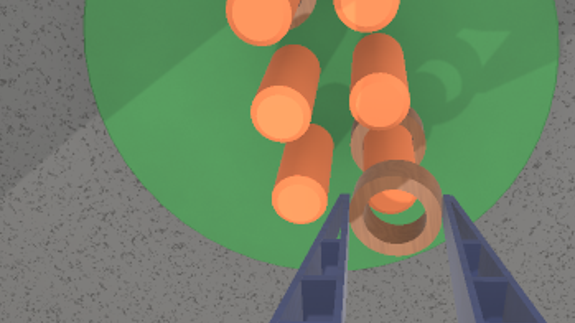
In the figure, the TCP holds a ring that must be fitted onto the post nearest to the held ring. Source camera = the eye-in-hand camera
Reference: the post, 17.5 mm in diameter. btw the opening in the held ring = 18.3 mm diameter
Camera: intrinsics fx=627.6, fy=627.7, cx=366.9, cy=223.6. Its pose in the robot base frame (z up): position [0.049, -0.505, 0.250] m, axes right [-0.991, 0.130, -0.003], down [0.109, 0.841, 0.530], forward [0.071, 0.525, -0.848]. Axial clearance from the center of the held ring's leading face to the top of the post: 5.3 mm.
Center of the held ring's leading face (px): (397, 199)
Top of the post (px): (391, 193)
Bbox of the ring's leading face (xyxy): [353, 159, 442, 236]
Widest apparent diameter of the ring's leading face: 89 px
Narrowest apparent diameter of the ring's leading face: 77 px
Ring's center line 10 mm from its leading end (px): (395, 216)
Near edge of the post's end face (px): (389, 173)
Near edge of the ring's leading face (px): (395, 159)
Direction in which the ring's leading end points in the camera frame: [0.12, -0.53, 0.84]
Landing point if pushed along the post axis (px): (397, 190)
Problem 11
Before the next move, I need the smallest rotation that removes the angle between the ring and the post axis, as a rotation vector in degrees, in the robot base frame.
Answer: [-1, -7, 0]
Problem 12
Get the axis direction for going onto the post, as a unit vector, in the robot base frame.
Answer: [0.00, 0.00, -1.00]
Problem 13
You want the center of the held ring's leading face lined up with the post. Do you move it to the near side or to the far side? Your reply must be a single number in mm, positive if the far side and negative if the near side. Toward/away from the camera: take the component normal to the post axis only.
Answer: 1
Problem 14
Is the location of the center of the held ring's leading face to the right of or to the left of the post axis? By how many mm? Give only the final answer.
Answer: 2 mm right
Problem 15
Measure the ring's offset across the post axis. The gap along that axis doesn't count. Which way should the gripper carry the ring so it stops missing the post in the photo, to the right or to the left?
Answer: It should carry it to the left.
